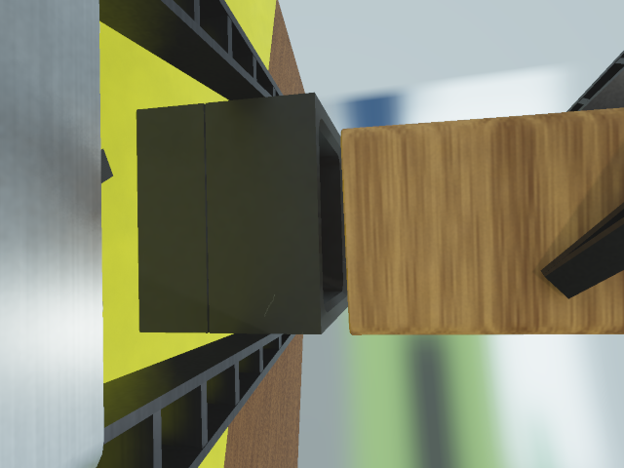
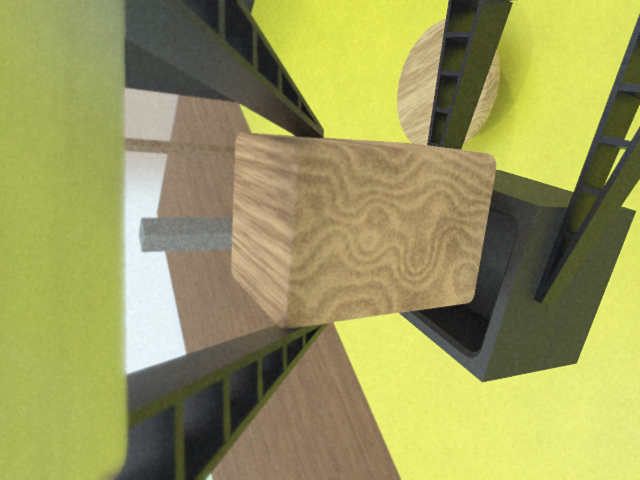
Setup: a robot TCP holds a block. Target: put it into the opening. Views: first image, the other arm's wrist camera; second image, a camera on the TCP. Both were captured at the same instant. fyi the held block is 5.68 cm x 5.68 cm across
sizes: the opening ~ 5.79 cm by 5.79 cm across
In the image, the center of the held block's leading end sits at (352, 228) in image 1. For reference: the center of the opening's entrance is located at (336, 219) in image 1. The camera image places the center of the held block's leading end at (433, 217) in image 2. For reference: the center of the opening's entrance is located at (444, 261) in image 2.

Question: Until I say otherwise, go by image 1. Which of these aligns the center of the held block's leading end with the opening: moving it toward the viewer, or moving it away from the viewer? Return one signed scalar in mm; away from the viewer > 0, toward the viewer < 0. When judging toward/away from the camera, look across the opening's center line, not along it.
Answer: 19
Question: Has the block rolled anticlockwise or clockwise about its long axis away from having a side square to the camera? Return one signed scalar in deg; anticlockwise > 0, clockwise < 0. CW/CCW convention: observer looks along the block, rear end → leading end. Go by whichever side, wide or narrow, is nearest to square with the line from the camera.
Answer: 3
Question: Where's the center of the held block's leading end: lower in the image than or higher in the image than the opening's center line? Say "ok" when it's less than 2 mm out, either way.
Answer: Lower
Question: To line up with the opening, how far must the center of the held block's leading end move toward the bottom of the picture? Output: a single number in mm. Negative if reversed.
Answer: -3
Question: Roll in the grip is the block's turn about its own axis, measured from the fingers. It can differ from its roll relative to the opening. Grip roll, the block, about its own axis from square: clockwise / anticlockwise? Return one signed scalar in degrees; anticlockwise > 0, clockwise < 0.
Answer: -17
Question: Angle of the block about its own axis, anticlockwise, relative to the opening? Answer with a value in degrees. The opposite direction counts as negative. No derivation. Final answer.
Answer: 6
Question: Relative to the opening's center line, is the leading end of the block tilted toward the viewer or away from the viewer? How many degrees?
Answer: Toward, 2°
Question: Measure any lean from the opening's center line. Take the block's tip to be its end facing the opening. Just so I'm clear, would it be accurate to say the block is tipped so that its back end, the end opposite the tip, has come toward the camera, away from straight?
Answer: No
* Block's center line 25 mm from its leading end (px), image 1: (430, 225)
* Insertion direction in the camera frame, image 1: [-0.98, 0.03, 0.20]
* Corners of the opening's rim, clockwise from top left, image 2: (418, 179), (517, 218), (474, 358), (391, 292)
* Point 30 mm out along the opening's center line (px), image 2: (386, 263)
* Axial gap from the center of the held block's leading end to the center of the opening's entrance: 8 mm
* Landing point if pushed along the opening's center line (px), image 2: (448, 217)
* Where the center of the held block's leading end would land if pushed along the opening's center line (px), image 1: (328, 229)
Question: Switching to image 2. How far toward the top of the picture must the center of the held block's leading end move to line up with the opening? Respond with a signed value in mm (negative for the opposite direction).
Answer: -19
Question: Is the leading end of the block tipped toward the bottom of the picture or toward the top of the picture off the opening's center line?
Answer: Up
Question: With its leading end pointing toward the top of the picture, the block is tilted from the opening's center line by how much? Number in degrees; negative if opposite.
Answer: 2
